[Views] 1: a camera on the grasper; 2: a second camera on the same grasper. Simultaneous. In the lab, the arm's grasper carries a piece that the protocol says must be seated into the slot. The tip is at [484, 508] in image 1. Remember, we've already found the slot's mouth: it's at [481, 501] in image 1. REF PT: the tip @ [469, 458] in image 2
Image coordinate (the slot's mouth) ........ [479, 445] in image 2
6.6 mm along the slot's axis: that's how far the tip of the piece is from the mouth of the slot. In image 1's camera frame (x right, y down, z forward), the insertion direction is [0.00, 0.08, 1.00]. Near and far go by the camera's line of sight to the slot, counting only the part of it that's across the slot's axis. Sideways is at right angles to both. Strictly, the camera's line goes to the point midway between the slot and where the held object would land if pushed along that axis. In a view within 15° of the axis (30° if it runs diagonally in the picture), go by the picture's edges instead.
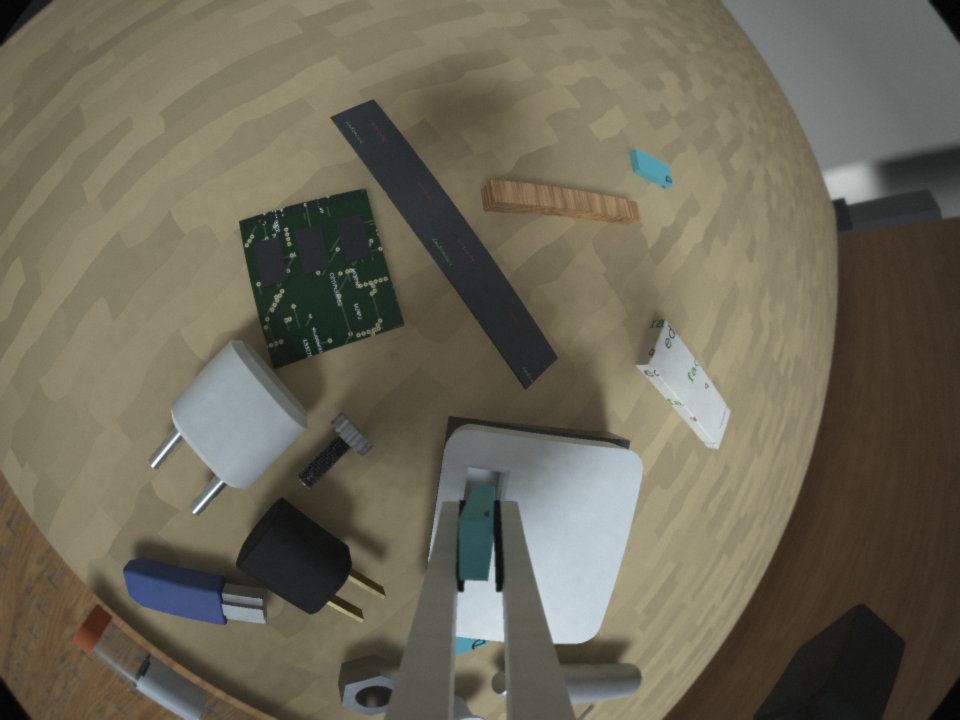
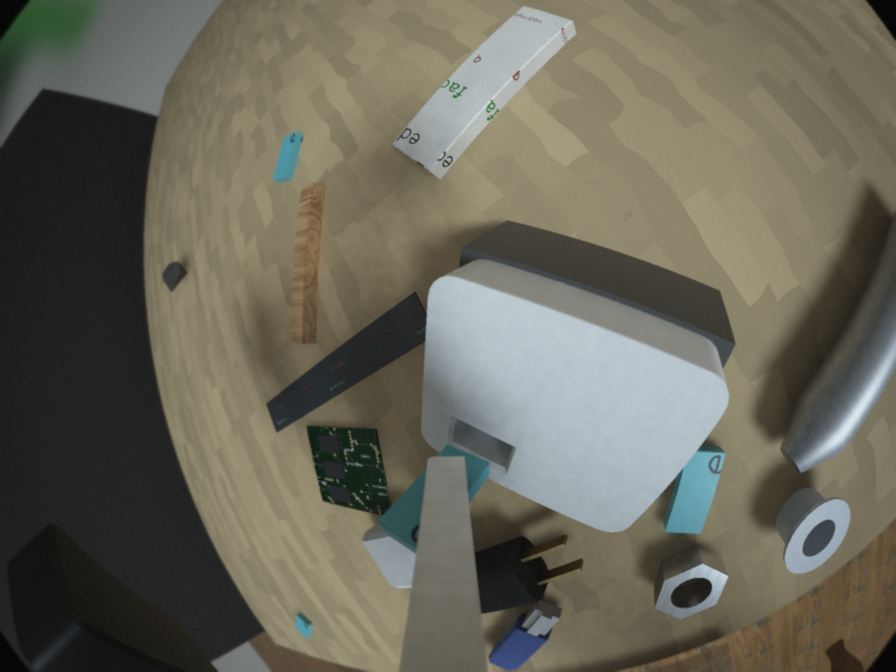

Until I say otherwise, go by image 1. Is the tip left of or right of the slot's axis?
right
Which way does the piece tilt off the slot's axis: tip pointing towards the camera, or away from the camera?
away
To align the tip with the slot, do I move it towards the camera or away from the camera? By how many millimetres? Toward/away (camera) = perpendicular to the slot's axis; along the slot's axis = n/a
0 mm
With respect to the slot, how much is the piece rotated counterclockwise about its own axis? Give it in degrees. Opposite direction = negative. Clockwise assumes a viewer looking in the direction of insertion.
9
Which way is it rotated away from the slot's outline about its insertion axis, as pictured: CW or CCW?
CCW
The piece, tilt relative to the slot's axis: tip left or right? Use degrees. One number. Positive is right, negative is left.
5
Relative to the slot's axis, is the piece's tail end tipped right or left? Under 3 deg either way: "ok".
left
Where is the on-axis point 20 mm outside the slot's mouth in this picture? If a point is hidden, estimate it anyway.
[482, 525]
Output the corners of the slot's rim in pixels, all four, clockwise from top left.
[468, 468], [505, 473], [494, 532], [458, 527]
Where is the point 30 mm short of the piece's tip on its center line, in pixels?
[474, 548]
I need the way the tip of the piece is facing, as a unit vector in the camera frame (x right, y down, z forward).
[0.08, 0.13, 0.99]
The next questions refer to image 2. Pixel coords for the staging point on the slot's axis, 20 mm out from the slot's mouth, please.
[443, 491]
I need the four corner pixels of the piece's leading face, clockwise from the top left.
[448, 443], [490, 462], [490, 473], [449, 455]
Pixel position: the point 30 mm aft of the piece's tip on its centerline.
[404, 536]
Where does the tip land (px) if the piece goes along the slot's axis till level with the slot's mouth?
[479, 444]
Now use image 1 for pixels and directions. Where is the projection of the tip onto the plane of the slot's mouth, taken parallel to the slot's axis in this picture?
[484, 502]
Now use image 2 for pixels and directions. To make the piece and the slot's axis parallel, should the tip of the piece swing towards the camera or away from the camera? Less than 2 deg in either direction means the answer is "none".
away
